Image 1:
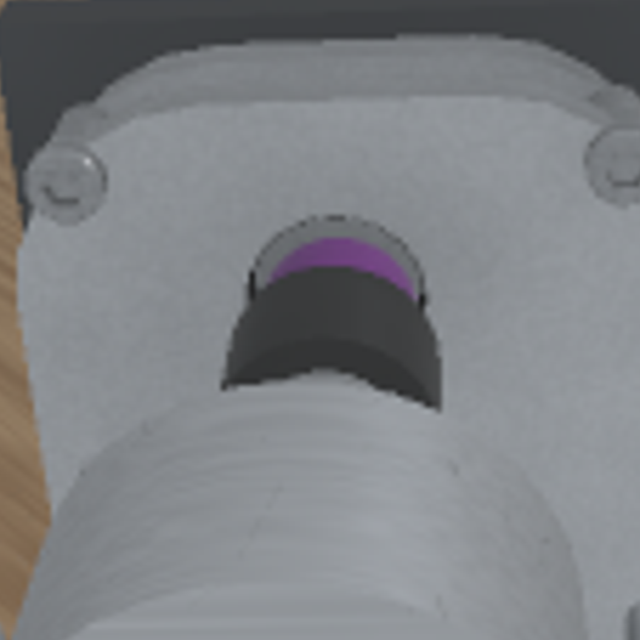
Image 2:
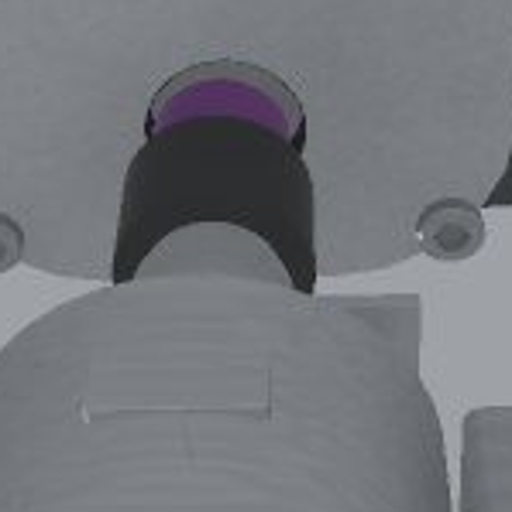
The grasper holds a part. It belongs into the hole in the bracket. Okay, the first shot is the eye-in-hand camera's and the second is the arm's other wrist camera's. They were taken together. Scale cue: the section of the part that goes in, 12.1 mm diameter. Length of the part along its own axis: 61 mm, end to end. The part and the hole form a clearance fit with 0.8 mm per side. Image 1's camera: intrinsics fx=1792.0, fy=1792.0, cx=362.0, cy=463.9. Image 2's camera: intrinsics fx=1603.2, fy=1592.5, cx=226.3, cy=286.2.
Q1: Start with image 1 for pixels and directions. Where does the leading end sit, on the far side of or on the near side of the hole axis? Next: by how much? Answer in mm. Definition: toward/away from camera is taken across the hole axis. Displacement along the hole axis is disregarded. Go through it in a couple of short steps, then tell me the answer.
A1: Image 1: leading end at [339, 305], hole at [336, 299]
Image 2: leading end at [221, 135], hole at [225, 131]
Let g be the gap along the axis, d the offset away from image 1's camera, and s the offset to the right in image 1
s ≈ 0.3 mm
In image 1 it looks 0.4 mm out along the axis: 0.44 g + 0.9 d = 0.4
In image 2 it looks 0.4 mm out along the axis: 0.52 g - 0.85 d - 0.04 s = 0.4
Solving: g = 0.8 mm, d = 0.0 mm
Answer: 0.0 mm
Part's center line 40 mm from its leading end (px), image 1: [310, 602]
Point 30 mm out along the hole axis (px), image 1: [315, 503]
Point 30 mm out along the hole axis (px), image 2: [214, 345]
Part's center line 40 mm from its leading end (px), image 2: [204, 445]
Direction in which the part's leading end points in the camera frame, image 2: [0.03, -0.60, 0.80]
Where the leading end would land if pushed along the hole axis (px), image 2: [222, 130]
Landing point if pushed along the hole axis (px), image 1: [340, 300]
